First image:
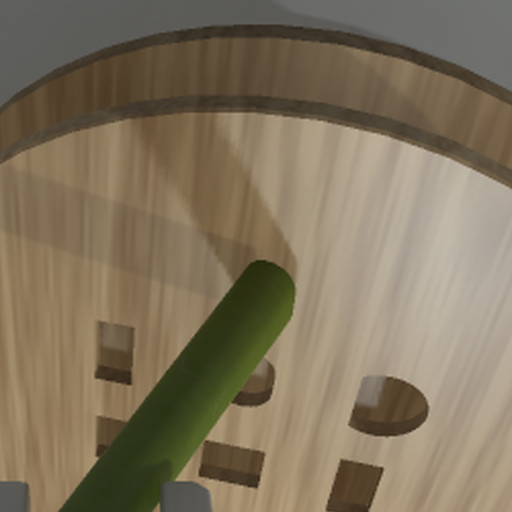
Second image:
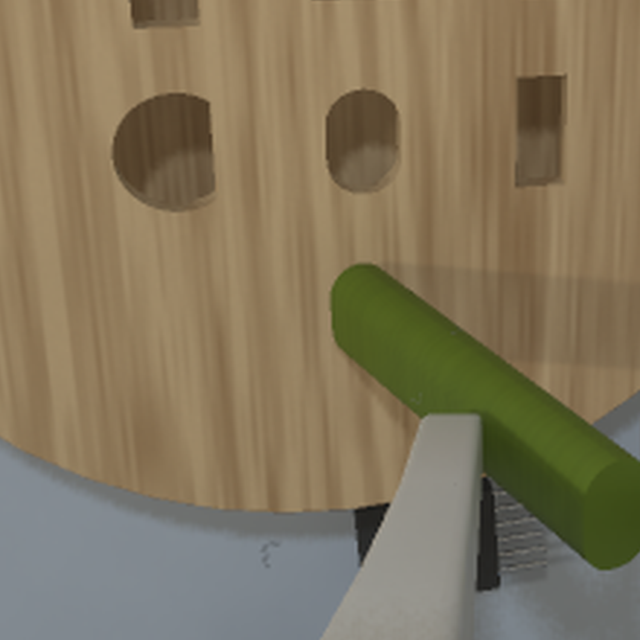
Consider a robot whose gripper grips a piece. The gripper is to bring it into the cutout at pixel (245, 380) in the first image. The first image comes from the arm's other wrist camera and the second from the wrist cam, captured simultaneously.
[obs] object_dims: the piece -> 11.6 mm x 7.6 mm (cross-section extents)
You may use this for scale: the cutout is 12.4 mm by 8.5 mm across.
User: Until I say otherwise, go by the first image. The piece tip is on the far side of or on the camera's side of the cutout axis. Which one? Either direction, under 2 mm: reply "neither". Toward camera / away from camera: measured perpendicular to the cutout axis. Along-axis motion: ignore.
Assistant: camera's side
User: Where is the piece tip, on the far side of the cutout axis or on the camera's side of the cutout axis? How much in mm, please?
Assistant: 20.0 mm to the camera's side
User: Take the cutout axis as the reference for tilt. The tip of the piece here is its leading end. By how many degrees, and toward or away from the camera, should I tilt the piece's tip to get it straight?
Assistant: 2 degrees, away from the camera.
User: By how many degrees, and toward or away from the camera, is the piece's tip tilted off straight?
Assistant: 2 degrees, toward the camera.
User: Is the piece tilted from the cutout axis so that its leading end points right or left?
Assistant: right
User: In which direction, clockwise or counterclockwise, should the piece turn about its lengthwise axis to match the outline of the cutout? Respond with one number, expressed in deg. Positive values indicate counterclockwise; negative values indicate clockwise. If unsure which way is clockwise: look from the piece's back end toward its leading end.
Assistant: -2
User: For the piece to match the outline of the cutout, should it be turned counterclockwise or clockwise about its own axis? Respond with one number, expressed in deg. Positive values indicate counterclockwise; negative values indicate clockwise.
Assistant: -2
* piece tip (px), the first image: [268, 293]
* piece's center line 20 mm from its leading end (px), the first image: [196, 391]
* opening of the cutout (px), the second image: [363, 142]
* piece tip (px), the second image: [361, 309]
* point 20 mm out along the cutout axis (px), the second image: [390, 207]
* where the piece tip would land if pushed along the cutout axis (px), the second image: [359, 304]
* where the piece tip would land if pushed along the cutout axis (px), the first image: [270, 286]
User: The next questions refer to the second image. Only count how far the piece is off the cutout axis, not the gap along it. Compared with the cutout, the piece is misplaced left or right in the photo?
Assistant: Left
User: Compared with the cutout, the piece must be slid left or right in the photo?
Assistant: Right
